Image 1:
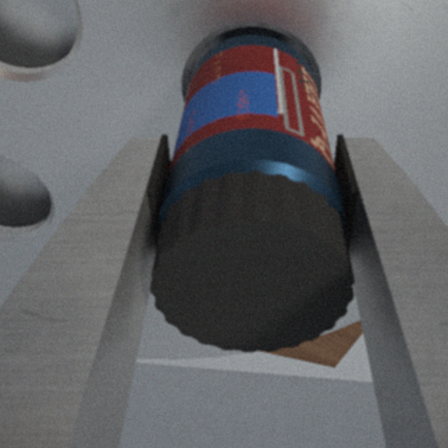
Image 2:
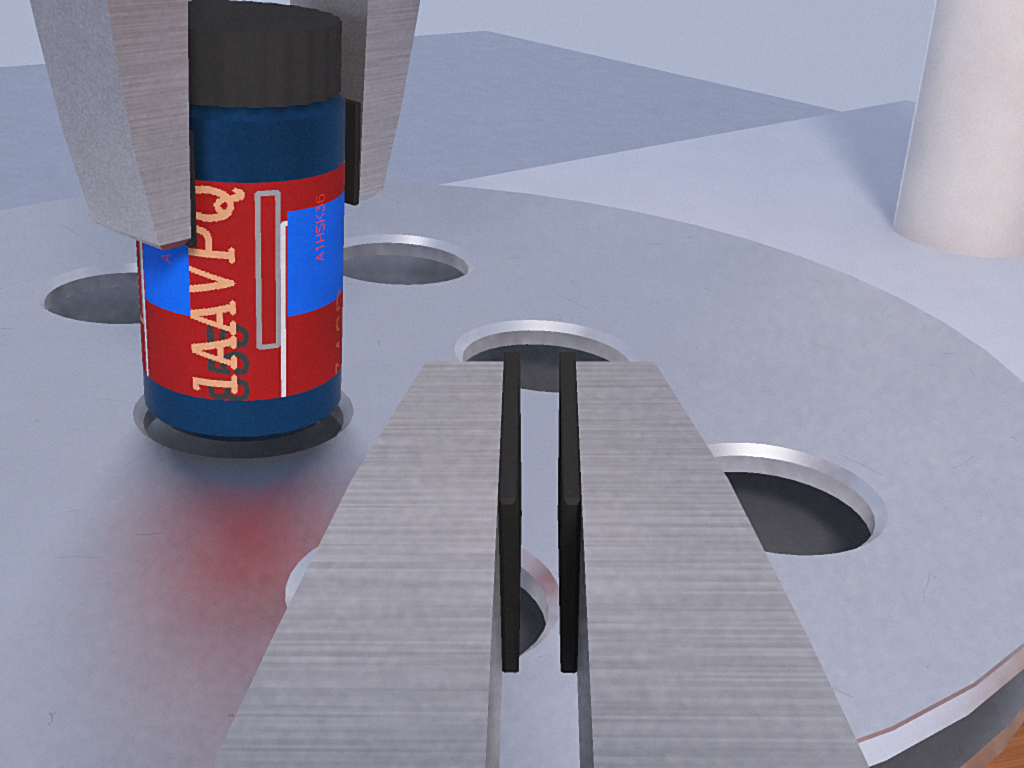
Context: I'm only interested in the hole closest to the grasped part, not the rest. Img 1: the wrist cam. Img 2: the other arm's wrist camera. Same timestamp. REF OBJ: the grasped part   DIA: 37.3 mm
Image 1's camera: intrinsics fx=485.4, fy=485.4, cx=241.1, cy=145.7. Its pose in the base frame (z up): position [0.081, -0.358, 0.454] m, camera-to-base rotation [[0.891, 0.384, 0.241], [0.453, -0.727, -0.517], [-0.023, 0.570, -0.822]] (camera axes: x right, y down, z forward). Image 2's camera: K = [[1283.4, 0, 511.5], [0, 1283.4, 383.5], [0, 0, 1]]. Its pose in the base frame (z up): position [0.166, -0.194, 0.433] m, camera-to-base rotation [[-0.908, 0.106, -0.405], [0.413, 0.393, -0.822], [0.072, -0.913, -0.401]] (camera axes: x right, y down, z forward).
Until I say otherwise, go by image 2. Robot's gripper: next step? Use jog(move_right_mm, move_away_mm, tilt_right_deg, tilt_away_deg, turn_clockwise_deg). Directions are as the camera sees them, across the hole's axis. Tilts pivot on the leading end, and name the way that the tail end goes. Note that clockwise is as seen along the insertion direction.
jog(0.1, 0.3, 0, 0, 0)
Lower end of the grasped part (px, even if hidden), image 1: [252, 91]
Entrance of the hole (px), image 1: [251, 90]
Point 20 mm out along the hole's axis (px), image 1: [250, 125]
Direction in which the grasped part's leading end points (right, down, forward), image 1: [0.02, -0.57, 0.82]
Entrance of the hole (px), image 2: [245, 409]
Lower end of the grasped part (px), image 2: [244, 403]
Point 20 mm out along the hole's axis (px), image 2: [243, 313]
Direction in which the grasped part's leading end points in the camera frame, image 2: [-0.07, 0.91, 0.40]
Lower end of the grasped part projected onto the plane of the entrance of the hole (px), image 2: [244, 409]
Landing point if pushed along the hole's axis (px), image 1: [252, 89]
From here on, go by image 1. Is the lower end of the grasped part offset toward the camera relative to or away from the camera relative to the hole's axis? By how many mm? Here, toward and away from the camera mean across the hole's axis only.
Toward, 0.1 mm
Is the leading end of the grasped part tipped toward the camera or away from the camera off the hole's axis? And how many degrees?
0°
